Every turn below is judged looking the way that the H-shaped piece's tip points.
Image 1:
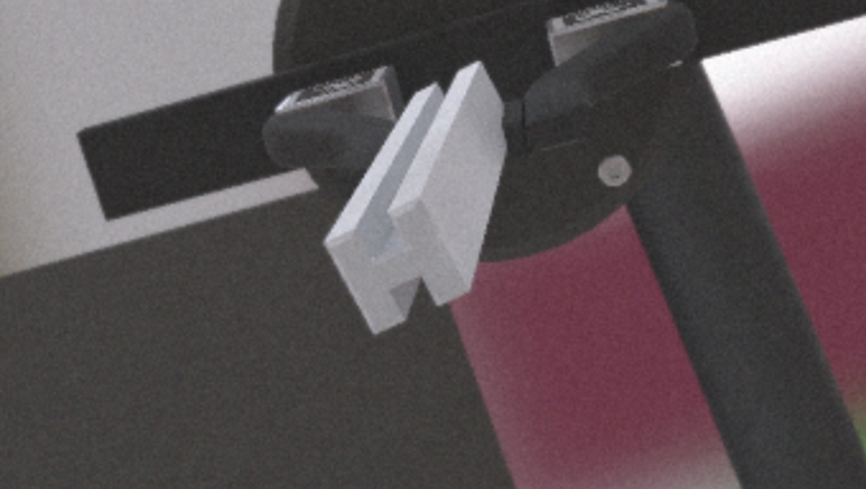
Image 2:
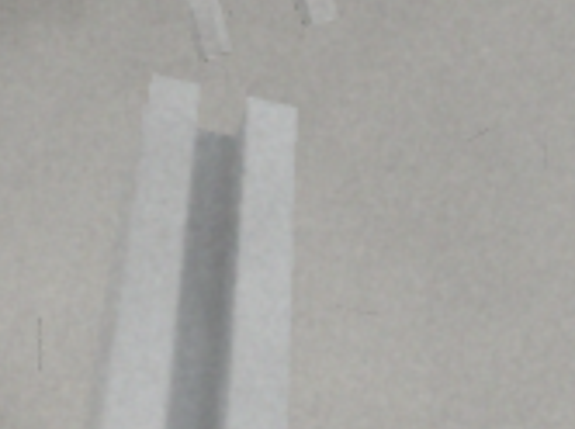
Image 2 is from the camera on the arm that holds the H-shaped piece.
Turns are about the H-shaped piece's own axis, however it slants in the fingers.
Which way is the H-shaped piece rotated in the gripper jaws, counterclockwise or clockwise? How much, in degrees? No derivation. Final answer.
12 degrees clockwise
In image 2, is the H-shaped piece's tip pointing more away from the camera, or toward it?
away
